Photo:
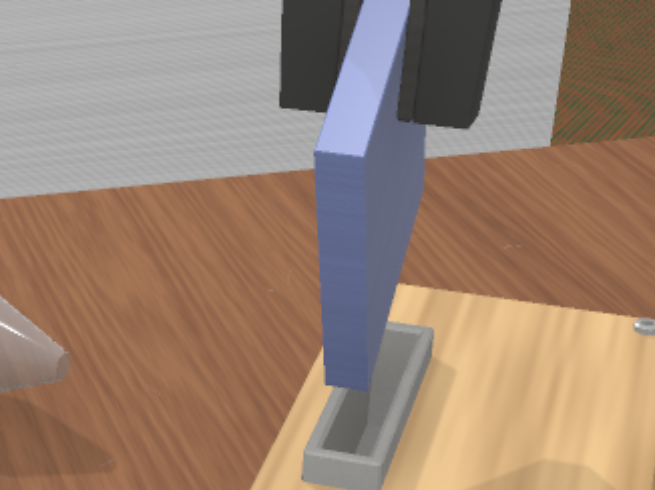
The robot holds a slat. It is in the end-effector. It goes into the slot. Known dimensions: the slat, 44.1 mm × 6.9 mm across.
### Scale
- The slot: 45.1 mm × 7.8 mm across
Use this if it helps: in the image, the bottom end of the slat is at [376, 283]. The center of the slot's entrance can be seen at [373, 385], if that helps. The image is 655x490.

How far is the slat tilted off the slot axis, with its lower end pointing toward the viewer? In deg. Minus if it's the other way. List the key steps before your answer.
If it were straight, the slat would be seen about 65° from end-on
It's seen about 40° from end-on
Its tail end leans 65 - 40 = 25° toward the viewer, so its lower end points away from the viewer
Final answer: -25
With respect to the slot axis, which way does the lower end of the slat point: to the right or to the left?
Right
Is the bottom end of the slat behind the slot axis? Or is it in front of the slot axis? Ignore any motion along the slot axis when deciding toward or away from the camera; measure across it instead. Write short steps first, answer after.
Lower end at [376, 283], slot at [373, 385]
Gap along the axis ≈ 17.9 mm
Pushed straight in, it lands at [367, 379]
Its miss has a component of 5.2 px away from the viewer
Scale that way ≈ 2.82 px/mm
Offset = 5.2 / 2.82 = 1.8 mm
Final answer: Behind
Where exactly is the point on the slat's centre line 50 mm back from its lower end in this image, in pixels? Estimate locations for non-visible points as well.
[374, 51]
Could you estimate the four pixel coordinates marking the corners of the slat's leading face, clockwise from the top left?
[384, 183], [424, 188], [367, 392], [324, 385]
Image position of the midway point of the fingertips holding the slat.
[379, 110]
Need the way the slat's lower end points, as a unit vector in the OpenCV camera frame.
[0.13, 0.56, 0.82]
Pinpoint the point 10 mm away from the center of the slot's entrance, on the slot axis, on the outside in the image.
[378, 332]
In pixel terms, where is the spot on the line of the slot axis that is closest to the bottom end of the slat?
[382, 288]
